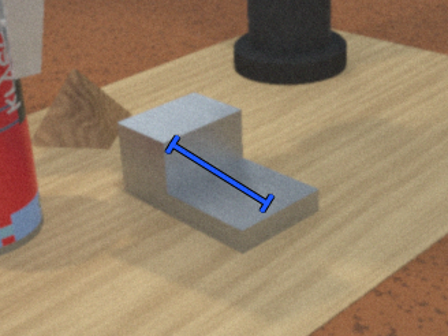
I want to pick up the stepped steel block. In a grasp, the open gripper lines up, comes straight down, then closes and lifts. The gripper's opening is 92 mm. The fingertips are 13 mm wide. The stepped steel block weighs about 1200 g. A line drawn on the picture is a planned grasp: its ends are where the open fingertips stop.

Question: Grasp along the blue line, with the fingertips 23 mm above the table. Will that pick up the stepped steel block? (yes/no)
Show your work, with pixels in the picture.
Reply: Open fingertips: [172, 144] and [266, 203]
Way in: a finger hits the stepped steel block at [175, 105].
Answer: no
